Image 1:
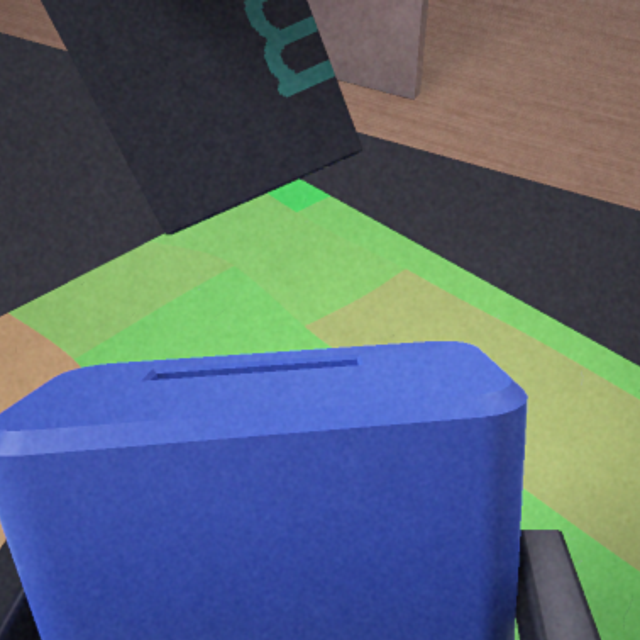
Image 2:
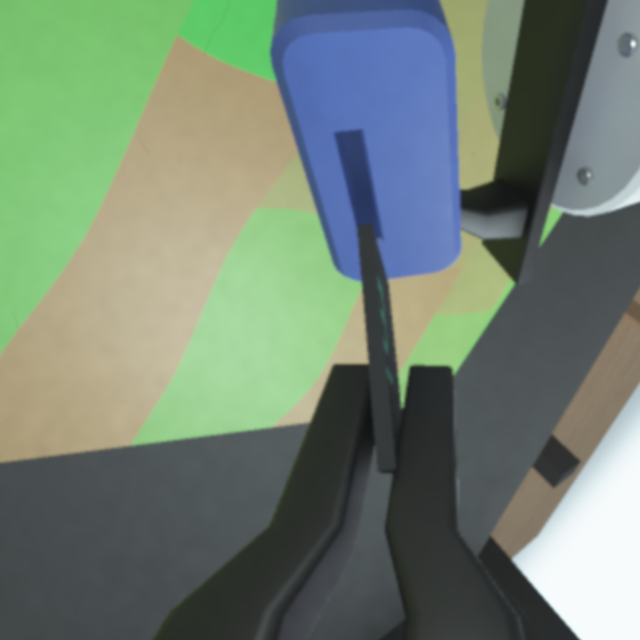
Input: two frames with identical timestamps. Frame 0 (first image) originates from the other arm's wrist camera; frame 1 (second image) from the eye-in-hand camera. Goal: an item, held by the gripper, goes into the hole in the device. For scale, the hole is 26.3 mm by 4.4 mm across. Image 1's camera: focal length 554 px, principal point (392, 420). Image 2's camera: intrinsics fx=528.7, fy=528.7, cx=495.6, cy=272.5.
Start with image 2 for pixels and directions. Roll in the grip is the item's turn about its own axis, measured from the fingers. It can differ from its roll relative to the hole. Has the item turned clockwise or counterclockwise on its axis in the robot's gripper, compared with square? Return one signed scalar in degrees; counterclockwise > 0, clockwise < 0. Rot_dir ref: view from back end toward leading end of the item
-5

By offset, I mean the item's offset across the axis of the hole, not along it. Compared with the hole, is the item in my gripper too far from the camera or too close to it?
It's too close to the camera.

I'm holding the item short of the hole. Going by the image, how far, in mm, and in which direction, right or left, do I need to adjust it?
2 mm, left

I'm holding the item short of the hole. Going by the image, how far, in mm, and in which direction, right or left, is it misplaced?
2 mm, right

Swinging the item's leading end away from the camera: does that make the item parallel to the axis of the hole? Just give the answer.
Yes

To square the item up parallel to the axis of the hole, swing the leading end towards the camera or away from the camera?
Away
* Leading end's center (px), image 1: (265, 193)
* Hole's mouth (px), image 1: (256, 366)
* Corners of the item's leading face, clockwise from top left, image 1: (166, 236), (363, 150), (362, 152), (170, 235)
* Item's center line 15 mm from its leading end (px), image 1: (199, 47)
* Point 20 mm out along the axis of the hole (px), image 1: (234, 200)
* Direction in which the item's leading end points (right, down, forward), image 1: [0.37, 0.85, 0.37]
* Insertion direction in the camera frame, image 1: [0.04, 0.93, 0.37]
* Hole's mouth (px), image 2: (360, 192)
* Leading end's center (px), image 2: (374, 257)
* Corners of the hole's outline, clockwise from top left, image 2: (333, 133), (360, 131), (381, 240), (359, 242)
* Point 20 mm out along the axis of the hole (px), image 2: (365, 272)
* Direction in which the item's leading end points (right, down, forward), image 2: [-0.17, -0.92, 0.34]
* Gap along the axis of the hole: 21 mm
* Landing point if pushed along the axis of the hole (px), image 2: (368, 175)
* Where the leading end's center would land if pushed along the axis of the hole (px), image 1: (285, 369)

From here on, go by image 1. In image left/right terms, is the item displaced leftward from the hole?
No

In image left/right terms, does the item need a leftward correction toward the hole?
Yes
